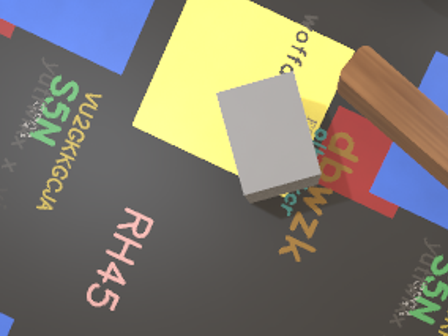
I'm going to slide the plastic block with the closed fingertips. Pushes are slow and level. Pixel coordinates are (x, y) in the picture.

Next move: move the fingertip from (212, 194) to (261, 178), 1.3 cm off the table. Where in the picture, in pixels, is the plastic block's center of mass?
(270, 141)

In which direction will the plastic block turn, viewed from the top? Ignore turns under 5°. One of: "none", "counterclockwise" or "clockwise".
counterclockwise
